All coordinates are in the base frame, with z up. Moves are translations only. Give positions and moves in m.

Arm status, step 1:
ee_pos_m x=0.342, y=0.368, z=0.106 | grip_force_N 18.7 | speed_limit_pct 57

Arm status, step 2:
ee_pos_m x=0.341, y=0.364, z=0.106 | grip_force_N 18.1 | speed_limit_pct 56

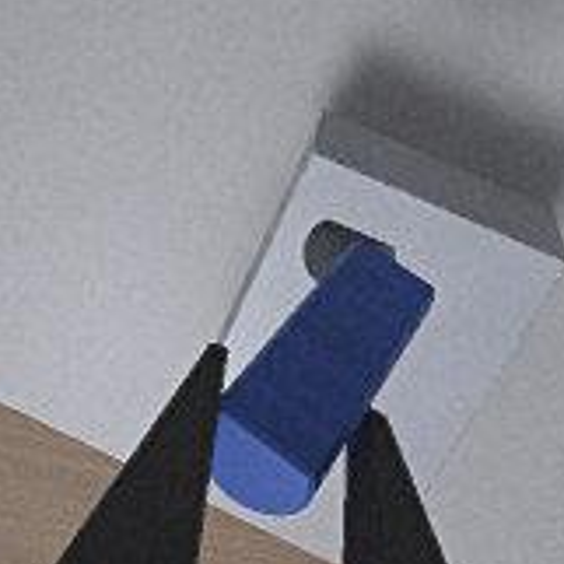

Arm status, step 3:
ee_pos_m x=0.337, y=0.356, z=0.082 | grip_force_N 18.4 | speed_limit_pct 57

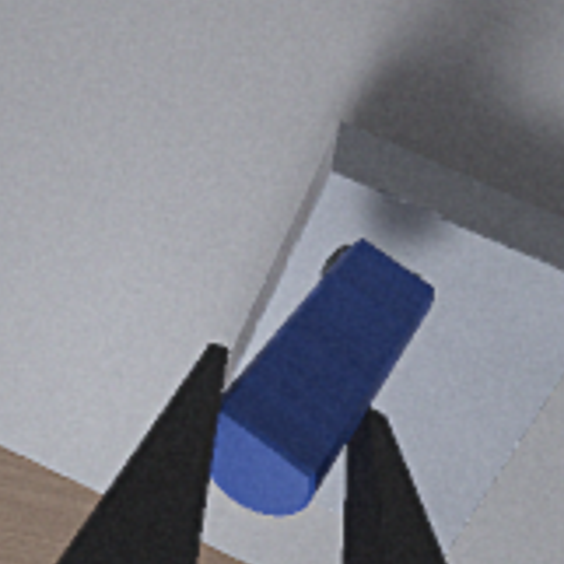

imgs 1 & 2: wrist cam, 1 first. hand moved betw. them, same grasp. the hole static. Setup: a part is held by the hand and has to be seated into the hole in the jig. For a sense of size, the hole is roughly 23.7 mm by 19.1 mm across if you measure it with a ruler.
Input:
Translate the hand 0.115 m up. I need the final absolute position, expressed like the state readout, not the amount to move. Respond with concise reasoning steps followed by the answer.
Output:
Now at x=0.337, y=0.356, z=0.082
Move by x=0.000, y=0.000, z=0.115
x: 0.337 + 0.000 = 0.337
y: 0.356 + 0.000 = 0.356
z: 0.082 + 0.115 = 0.197
So: x=0.337, y=0.356, z=0.197
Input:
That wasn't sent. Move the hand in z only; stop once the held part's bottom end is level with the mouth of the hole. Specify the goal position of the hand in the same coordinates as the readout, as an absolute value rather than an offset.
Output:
x=0.337, y=0.356, z=0.067
